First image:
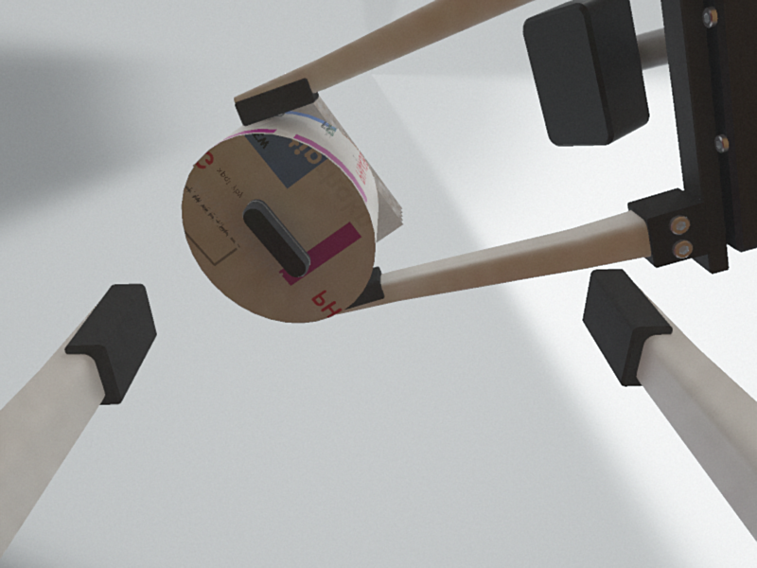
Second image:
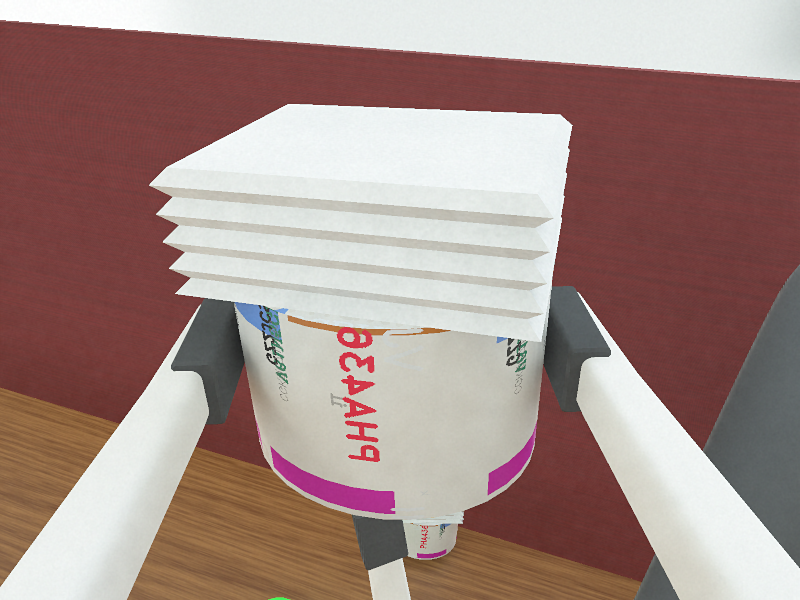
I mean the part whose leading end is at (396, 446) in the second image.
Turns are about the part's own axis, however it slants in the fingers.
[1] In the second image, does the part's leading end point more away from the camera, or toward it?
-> Away

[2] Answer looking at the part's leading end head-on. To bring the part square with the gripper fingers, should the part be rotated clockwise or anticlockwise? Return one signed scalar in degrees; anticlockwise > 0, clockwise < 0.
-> -18
